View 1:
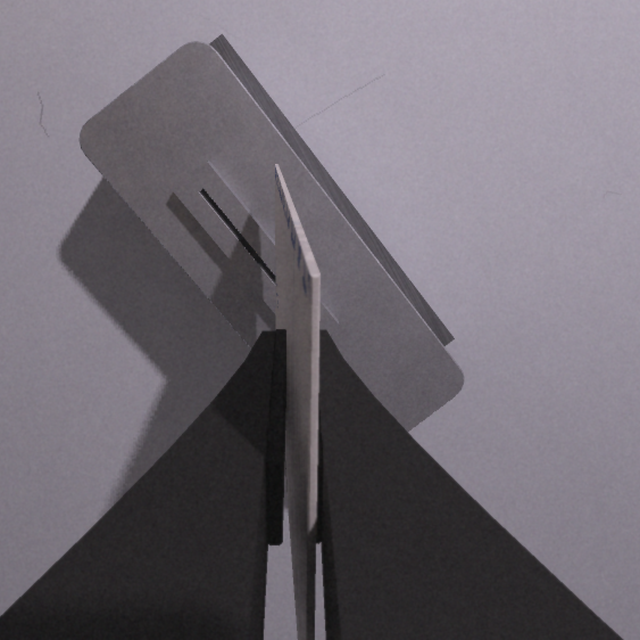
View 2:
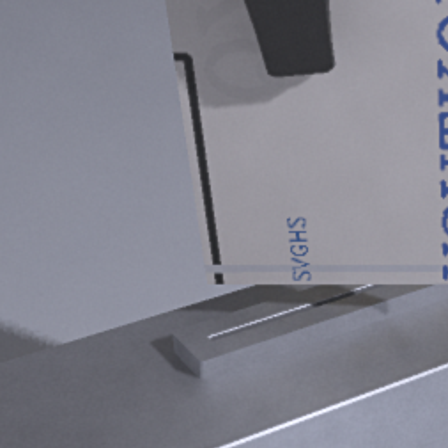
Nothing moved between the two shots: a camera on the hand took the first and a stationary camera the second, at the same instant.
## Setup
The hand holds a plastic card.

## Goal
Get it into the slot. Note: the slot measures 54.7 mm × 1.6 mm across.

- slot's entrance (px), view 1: x=258, y=260
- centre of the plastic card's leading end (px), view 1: x=276, y=257
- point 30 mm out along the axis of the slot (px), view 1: x=250, y=292
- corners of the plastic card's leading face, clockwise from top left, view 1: x=274, y=168, x=278, y=168, x=278, y=339, x=275, y=339
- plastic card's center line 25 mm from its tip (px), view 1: x=281, y=291
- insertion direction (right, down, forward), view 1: [-0.07, -0.13, 0.99]
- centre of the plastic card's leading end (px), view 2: x=332, y=283
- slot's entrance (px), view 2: x=321, y=302
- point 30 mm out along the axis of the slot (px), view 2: x=322, y=179
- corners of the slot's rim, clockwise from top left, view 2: x=212, y=335, x=418, y=269, x=422, y=272, x=216, y=339
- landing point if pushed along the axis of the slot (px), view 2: x=332, y=317
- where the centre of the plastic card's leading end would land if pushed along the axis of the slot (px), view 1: x=277, y=250
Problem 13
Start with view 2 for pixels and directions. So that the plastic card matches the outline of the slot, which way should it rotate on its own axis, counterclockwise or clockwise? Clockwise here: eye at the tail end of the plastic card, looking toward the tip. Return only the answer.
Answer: counterclockwise
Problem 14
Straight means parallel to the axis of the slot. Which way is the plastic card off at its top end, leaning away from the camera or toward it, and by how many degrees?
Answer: Toward the camera, 3.1°
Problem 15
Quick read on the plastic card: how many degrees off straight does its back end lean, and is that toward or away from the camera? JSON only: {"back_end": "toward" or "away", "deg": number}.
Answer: {"back_end": "toward", "deg": 3.1}
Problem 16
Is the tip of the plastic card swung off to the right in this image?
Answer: Yes.
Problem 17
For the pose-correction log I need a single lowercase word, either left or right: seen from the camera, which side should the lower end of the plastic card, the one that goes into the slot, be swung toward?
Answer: left
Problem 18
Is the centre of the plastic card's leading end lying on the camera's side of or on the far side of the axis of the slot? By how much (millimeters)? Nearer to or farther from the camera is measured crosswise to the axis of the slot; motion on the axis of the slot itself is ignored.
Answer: 6.0 mm to the camera's side
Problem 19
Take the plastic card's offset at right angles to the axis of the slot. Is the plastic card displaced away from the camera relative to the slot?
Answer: No
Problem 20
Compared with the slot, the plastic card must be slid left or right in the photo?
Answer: Left
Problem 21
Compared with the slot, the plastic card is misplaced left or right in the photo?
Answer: Right
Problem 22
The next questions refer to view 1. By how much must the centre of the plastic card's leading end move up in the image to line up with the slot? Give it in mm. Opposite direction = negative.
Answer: -2.9
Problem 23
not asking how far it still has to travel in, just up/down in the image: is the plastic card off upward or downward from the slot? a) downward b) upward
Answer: b
